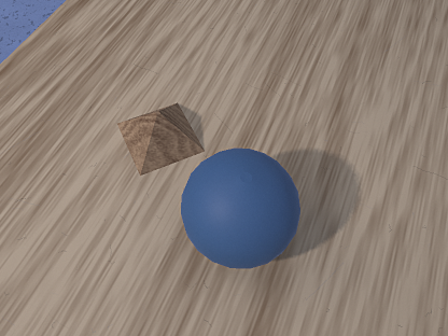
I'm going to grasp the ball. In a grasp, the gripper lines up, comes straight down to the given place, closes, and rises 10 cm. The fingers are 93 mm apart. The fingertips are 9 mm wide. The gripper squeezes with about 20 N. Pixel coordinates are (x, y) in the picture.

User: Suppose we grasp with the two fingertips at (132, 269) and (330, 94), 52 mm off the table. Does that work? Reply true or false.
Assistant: false
